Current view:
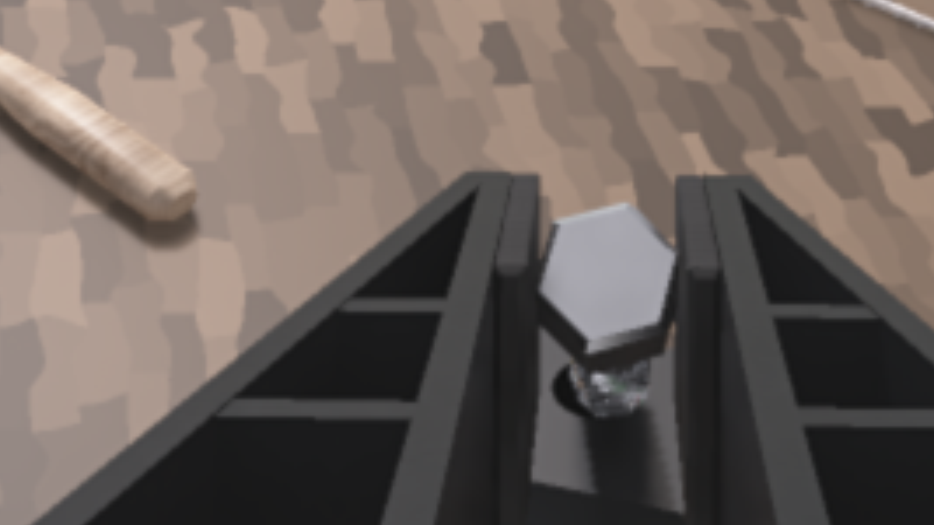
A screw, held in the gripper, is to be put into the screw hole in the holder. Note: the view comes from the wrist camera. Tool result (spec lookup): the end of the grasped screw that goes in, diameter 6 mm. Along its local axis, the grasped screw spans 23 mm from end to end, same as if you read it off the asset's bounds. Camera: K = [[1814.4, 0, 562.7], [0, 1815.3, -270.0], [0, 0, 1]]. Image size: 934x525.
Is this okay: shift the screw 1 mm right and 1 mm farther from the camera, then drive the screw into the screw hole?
No. That move goes the wrong way. Tilt the screw's back end 33 deg farther from the camera, pivoting on its tip. Shift the screw 1 mm left and 1 mm farther from the camera. Then push it straight in.
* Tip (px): x=611, y=381
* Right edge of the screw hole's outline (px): x=640, y=387
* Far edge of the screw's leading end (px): x=611, y=344
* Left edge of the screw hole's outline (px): x=551, y=387
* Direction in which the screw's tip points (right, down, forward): [0.03, 0.60, 0.80]
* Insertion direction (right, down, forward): [0.01, 0.94, 0.35]
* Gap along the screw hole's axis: 2 mm
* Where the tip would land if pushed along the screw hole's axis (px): x=611, y=398
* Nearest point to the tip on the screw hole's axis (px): x=596, y=371
